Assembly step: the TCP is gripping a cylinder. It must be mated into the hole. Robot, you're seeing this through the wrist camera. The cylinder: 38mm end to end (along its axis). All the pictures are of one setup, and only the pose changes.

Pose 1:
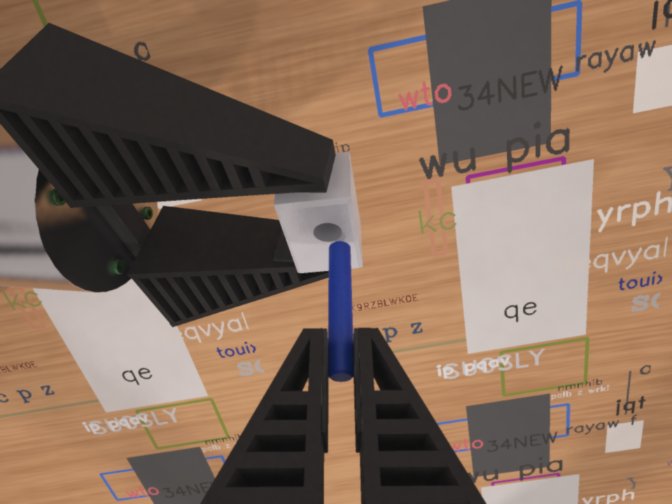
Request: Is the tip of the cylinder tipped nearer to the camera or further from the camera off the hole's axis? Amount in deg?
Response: 0°
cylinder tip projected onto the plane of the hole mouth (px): x=339, y=238

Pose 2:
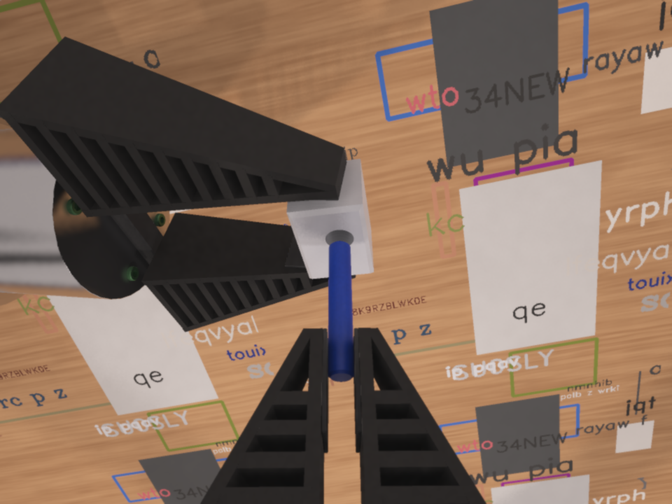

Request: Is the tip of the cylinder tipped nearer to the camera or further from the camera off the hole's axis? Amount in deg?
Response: 0°
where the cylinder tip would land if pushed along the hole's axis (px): x=339, y=239

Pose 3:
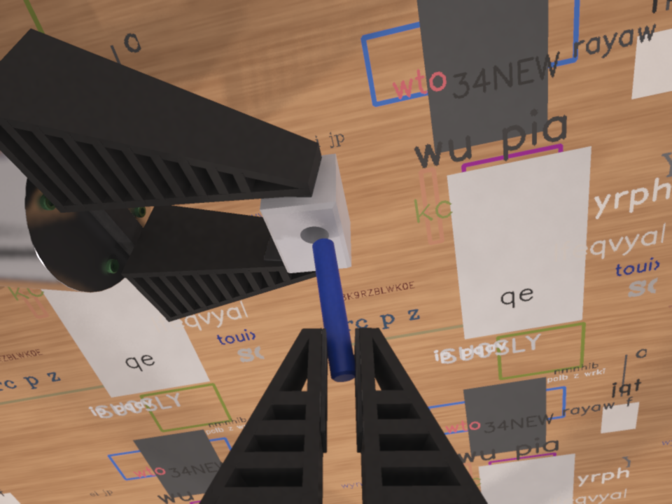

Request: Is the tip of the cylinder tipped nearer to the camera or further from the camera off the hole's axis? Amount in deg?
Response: 0°
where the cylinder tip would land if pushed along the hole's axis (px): x=323, y=233

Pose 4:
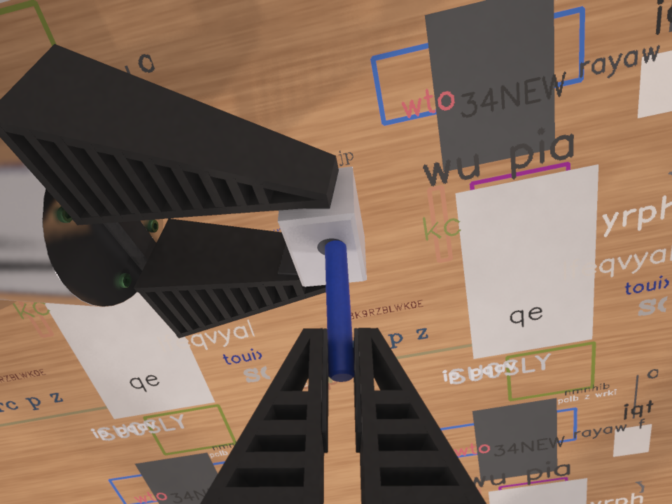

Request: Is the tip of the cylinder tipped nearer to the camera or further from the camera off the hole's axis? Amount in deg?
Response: nearer, 1°
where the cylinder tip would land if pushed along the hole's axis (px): x=335, y=245
